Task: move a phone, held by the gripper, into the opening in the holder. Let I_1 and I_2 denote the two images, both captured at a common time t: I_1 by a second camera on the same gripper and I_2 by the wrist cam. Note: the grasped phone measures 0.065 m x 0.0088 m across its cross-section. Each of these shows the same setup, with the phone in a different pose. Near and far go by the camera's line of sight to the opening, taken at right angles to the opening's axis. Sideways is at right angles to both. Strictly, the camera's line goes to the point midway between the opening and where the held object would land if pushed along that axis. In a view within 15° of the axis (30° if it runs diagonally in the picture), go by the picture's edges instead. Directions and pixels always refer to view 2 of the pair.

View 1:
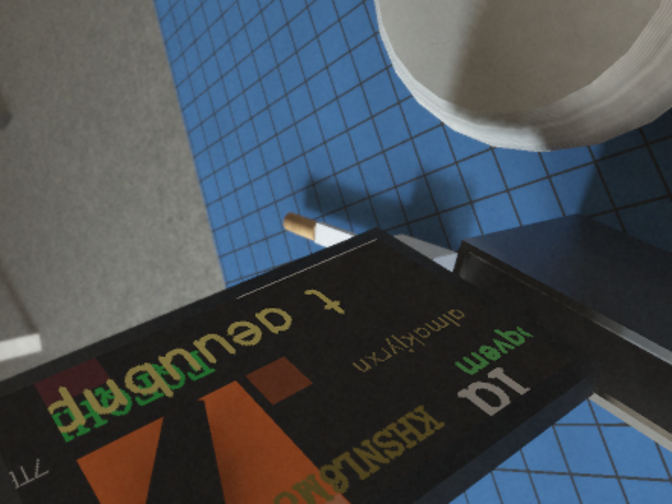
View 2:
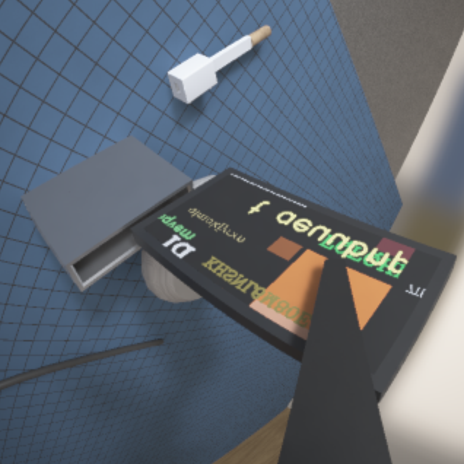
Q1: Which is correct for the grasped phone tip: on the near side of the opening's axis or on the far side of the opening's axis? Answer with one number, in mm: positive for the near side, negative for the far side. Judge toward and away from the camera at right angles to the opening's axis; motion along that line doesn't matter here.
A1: -10
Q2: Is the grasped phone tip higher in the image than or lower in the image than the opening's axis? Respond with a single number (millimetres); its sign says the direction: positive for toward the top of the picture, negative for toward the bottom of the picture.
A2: 28

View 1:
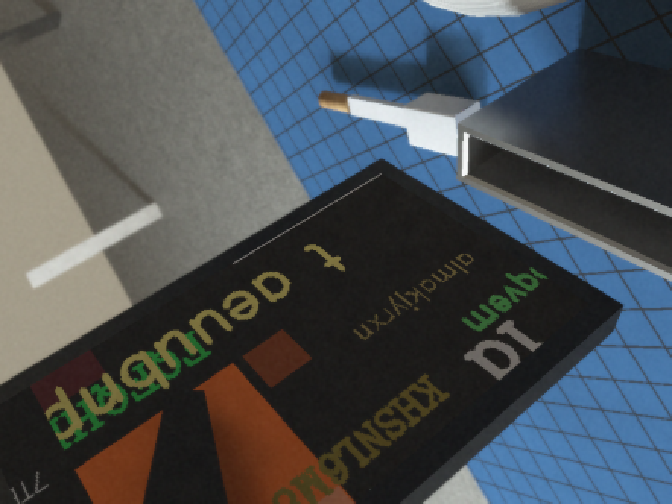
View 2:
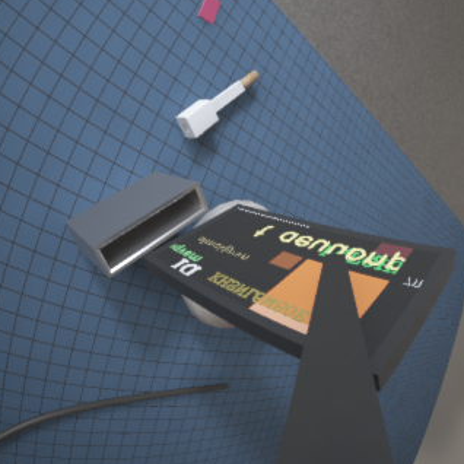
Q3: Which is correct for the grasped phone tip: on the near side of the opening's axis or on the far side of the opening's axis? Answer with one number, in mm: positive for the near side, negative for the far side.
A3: -8
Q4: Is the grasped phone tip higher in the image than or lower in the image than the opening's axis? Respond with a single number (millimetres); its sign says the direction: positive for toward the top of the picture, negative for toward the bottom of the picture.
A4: 5

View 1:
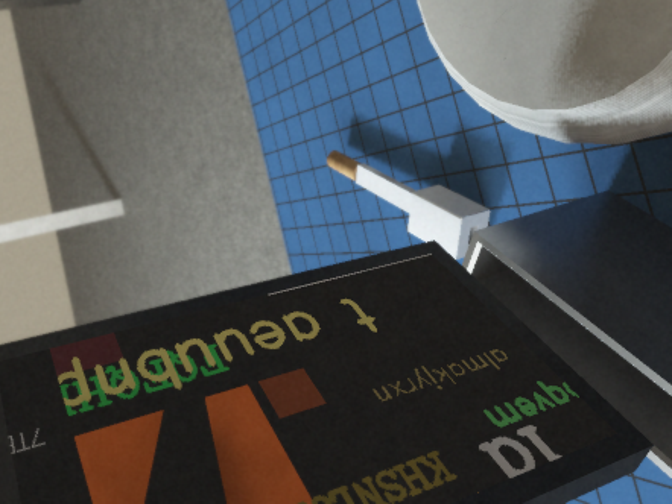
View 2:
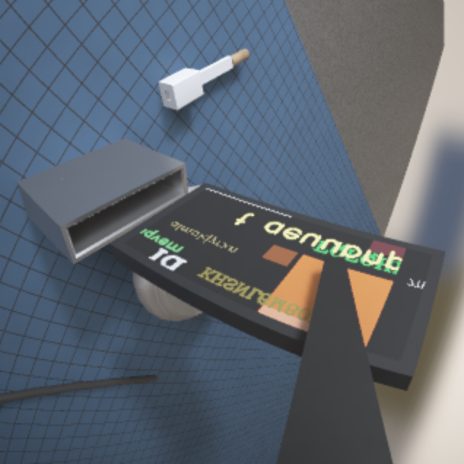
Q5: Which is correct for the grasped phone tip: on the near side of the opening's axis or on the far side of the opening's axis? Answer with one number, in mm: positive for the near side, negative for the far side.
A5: -8
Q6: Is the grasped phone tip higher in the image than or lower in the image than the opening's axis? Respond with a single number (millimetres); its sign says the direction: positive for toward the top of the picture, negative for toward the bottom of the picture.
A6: 4
